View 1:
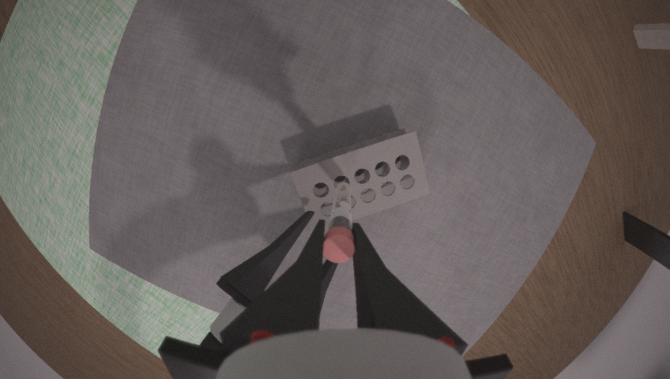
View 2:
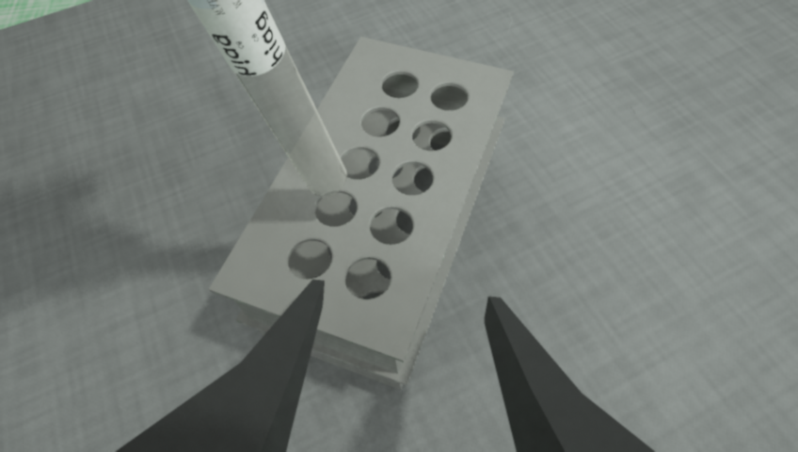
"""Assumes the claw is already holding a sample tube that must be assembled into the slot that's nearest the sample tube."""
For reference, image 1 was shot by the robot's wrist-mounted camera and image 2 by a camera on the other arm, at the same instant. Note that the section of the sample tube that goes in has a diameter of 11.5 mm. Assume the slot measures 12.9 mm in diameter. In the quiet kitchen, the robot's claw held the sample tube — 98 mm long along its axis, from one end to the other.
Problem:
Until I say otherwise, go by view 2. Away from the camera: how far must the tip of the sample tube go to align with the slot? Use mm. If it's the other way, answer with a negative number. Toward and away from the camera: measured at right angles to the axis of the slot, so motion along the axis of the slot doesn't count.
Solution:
0.2
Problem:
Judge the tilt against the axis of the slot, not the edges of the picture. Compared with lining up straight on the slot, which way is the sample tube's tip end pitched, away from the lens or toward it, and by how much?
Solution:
Away from the lens, 2°
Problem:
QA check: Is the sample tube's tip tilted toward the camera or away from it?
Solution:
The tip is tilted 2° away from the camera.
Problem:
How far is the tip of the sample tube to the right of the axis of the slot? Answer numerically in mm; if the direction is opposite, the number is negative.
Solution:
-0.1
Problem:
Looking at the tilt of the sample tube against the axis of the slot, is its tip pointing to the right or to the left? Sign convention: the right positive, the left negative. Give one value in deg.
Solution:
8
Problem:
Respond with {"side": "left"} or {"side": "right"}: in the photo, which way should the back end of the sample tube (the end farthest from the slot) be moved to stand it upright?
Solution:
{"side": "right"}
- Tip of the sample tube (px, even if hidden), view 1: (343, 188)
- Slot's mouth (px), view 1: (341, 183)
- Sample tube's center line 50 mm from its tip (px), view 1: (341, 211)
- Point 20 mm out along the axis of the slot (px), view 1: (344, 190)
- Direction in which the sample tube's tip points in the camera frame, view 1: [0.05, -0.27, 0.96]
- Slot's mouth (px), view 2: (335, 207)
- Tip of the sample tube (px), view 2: (327, 179)
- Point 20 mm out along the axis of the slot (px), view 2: (324, 167)
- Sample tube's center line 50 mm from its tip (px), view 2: (253, 47)
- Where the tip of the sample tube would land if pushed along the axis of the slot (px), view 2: (335, 208)
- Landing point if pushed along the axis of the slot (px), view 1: (341, 183)
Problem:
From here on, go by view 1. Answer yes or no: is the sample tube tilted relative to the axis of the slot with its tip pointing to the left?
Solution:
No
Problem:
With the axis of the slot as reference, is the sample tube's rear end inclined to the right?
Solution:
No
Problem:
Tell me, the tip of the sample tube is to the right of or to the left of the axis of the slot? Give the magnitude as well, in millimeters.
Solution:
Left, 0.2 mm
